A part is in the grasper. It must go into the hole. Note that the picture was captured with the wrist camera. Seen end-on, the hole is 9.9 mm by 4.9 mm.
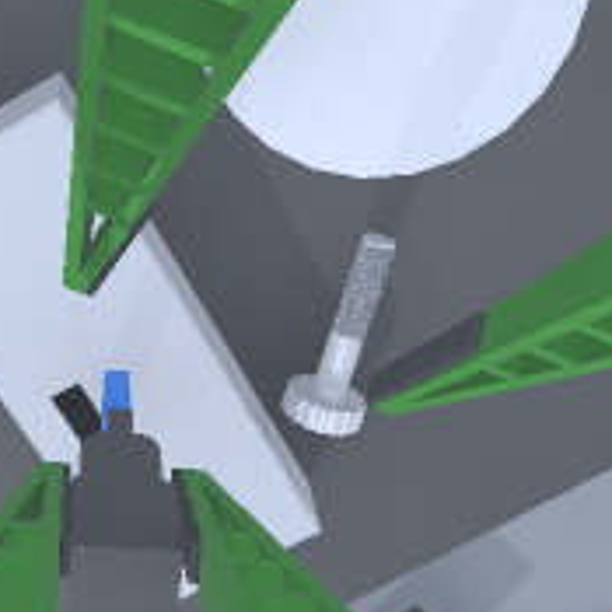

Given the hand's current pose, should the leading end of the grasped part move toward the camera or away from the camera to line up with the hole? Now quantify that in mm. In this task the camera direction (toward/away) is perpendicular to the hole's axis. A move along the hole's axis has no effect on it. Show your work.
Leading end at (114, 393), hole at (80, 414)
Gap along the axis ≈ 1.6 mm
Pushed straight in, it lands at (114, 389)
Its miss has a component of 24.8 px toward the camera
Scale that way ≈ 5.32 px/mm
Offset = 24.8 / 5.32 = 4.7 mm
=> Away, 4.7 mm
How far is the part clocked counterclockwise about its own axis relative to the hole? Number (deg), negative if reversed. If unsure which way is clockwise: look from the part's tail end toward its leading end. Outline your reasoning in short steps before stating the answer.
Across its leading end, its midline runs from (103, 393) to (126, 394)
Matched to the hole, that would run from (104, 399) to (124, 388)
So it's rolled about 35° clockwise
=> -35
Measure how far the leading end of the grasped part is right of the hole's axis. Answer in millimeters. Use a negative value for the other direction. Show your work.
Leading end at (114, 393), hole at (80, 414)
Gap along the axis ≈ 1.6 mm
Pushed straight in, it lands at (114, 389)
Its miss has a component of 34.0 px right
Scale that way ≈ 5.98 px/mm
Offset = 34.0 / 5.98 = 5.7 mm
=> +5.7
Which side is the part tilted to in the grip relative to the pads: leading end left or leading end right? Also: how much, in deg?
0°
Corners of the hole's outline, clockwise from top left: (52, 398), (78, 385), (108, 429), (83, 443)
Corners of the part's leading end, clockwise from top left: (105, 370), (128, 371), (124, 417), (101, 415)
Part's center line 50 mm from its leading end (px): (121, 564)
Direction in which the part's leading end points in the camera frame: [-0.02, -0.45, 0.89]
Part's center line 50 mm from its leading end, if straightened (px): (119, 566)
